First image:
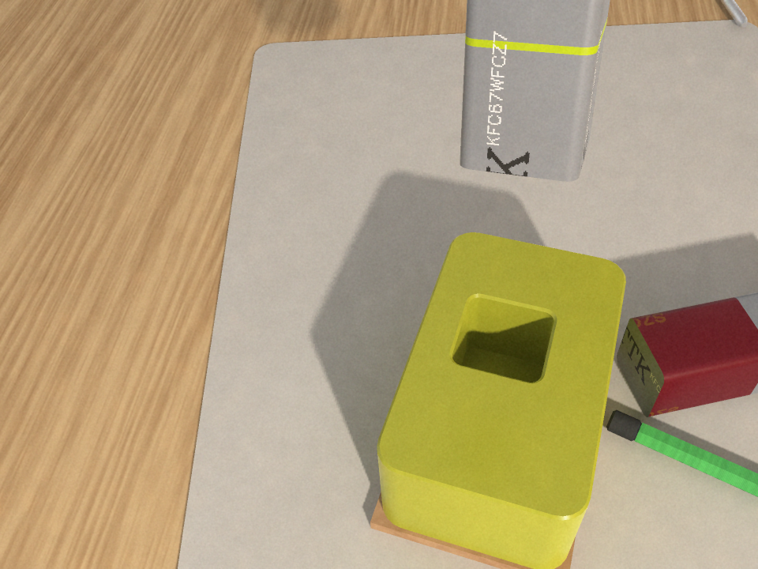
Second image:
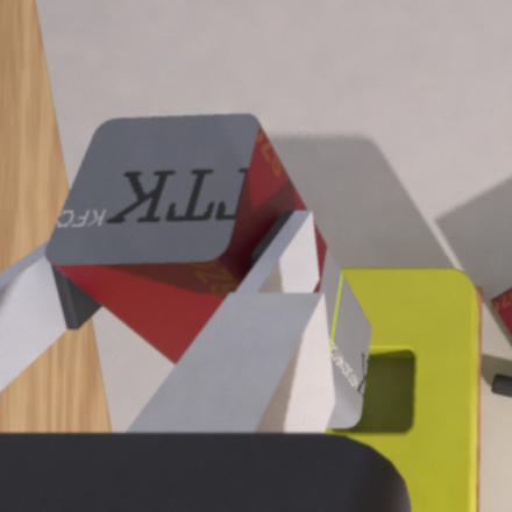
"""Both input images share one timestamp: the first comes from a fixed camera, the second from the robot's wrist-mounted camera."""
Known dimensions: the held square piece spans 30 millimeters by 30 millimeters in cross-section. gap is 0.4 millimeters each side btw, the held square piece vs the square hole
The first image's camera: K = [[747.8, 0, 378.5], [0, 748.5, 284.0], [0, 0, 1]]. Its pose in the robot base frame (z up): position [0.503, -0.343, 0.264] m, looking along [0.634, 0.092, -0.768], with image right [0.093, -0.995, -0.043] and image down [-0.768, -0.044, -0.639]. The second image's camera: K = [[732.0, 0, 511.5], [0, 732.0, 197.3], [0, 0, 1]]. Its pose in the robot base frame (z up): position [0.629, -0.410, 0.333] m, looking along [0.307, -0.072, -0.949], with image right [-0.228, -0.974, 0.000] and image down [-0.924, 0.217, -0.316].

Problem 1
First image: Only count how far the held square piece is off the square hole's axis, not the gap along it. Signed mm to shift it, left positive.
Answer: -1 mm
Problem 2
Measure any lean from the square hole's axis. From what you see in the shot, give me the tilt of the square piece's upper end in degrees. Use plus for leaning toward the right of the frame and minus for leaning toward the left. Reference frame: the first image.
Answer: -2°
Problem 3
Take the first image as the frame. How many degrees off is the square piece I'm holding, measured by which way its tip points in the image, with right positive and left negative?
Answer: 2°
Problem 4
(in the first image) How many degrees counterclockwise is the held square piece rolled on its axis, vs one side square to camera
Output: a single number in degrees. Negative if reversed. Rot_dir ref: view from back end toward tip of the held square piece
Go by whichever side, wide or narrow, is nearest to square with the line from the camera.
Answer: -8
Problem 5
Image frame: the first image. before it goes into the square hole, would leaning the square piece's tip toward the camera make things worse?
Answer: yes
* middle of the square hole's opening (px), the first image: [503, 336]
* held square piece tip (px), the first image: [526, 151]
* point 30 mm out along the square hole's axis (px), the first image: [511, 281]
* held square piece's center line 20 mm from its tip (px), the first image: [533, 76]
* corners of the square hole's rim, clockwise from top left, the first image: [471, 293], [555, 312], [539, 383], [449, 360]
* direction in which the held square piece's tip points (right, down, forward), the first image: [0.02, 0.83, 0.56]
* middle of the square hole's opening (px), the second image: [372, 389]
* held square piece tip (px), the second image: [311, 371]
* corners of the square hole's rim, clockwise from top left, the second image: [334, 348], [415, 348], [411, 432], [328, 432]
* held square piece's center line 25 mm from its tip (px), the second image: [280, 334]
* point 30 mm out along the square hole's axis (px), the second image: [356, 383]
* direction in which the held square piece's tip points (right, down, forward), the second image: [0.07, 0.56, 0.83]
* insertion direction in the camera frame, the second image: [0.00, 0.32, 0.95]
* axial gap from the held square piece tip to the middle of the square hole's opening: 84 mm
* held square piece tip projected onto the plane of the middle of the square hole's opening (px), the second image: [369, 391]
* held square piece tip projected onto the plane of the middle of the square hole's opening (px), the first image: [500, 337]
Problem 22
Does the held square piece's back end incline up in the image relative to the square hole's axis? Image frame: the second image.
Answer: yes
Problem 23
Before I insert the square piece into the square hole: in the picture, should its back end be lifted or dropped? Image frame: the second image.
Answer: Dropped
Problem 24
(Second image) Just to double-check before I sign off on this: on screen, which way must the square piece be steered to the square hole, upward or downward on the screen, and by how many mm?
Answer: Upward, 1 mm
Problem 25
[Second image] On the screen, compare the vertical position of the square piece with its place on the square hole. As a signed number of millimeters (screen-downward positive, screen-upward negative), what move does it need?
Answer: -1 mm
